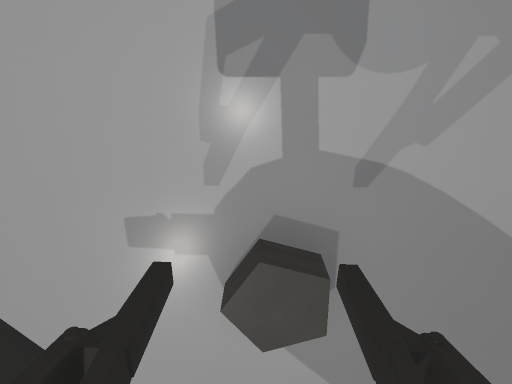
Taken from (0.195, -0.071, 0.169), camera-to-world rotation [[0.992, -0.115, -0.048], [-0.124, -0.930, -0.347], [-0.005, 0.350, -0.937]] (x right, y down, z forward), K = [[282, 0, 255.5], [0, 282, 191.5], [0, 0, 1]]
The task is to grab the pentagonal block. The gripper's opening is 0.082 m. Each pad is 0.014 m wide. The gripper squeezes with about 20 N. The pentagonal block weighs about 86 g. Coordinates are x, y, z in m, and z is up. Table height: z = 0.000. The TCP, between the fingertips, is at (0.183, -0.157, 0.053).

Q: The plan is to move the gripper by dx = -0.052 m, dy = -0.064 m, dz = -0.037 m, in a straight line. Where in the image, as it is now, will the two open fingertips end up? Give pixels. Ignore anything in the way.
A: (135, 323) and (251, 325)

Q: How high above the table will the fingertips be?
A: 0.016 m

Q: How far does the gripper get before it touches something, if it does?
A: About 0.061 m

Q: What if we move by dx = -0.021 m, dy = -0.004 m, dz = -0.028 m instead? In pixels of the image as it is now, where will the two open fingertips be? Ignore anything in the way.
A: (152, 253) and (289, 255)

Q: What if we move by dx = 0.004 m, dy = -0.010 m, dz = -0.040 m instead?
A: (200, 247) and (328, 249)

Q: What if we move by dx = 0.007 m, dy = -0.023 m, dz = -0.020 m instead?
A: (202, 284) and (341, 286)

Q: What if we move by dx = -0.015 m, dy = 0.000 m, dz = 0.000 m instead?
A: (143, 276) and (307, 278)

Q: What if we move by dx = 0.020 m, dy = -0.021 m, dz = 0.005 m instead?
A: (218, 311) and (381, 313)

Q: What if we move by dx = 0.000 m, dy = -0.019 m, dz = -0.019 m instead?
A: (189, 280) and (329, 282)

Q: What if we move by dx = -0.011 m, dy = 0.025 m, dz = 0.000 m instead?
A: (137, 230) and (312, 233)
